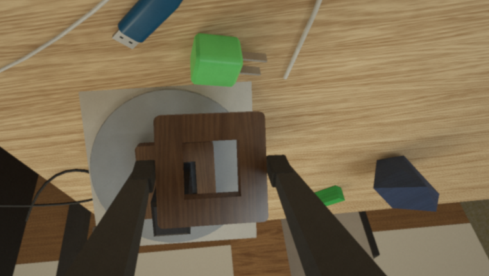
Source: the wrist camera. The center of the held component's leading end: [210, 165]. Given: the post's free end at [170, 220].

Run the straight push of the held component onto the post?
Not yet. Tilt the held component's tail end 2° left and 10° away from the camera, pivoting on its leading end. Move the held component 20.4 mm left and 36.9 mm away from the camera. Then slide it straight on.

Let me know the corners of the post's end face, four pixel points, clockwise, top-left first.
[153, 207], [184, 205], [186, 233], [156, 235]

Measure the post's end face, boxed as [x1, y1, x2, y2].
[153, 205, 186, 235]

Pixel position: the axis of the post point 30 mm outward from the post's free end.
[165, 253]

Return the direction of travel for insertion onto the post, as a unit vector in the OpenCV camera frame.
[-0.03, -0.18, 0.98]

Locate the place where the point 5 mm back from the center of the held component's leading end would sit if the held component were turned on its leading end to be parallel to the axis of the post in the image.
[210, 169]

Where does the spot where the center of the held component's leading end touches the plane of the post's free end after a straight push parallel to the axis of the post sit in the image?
[210, 161]

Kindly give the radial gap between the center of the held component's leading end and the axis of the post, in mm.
42.1 mm
